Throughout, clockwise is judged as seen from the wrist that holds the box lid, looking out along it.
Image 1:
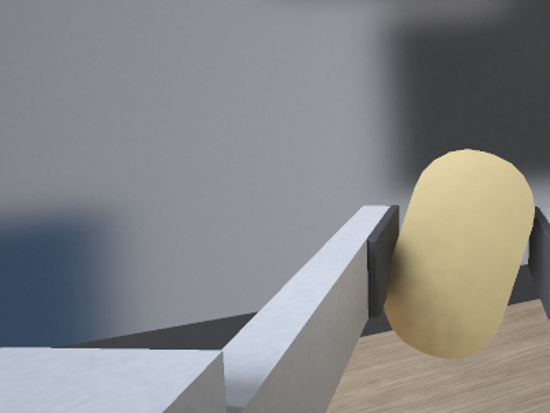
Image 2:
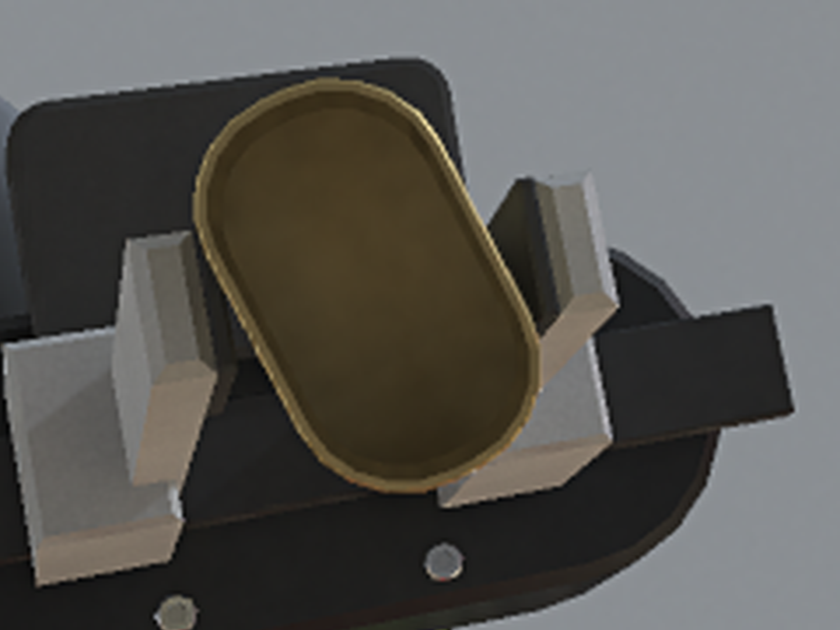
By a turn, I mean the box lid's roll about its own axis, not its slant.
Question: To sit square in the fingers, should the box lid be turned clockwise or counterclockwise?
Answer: Counterclockwise
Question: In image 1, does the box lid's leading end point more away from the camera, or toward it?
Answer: Away
